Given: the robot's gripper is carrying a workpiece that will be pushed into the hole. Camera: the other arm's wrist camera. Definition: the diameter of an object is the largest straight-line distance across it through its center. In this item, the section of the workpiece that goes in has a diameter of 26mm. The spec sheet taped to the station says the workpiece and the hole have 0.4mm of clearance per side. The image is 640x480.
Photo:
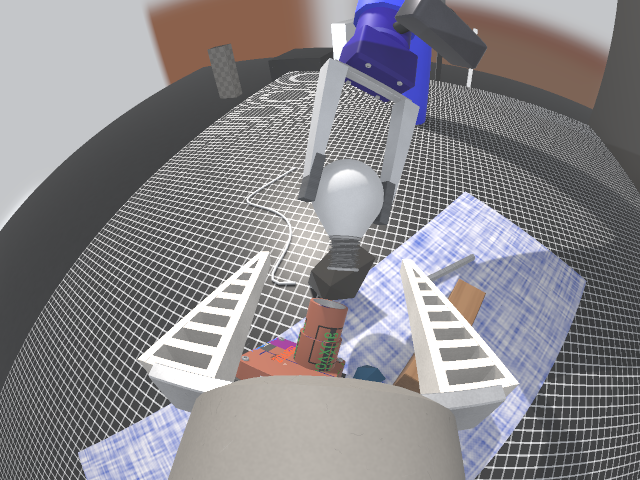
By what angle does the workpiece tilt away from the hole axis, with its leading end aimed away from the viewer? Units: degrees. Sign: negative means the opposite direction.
-2
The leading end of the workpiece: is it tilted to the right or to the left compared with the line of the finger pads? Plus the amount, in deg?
Right, 8 deg
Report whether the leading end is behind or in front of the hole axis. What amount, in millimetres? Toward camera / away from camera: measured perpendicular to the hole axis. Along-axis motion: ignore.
Can't tell exactly from this view: probably between 8 mm in front and 9 mm behind. A closer look or another angle would help.
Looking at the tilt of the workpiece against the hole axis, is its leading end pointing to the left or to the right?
Right
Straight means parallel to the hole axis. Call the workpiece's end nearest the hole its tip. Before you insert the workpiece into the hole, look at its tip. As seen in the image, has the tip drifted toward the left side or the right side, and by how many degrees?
The right side, 10 degrees
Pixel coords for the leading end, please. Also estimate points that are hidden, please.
[342, 270]
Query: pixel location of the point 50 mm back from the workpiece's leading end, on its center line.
[346, 207]
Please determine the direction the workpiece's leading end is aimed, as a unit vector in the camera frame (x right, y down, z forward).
[-0.07, 0.99, -0.10]
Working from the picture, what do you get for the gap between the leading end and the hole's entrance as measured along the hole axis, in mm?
29 mm
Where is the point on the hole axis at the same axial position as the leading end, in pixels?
[338, 269]
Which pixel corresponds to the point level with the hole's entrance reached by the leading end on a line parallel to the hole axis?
[333, 305]
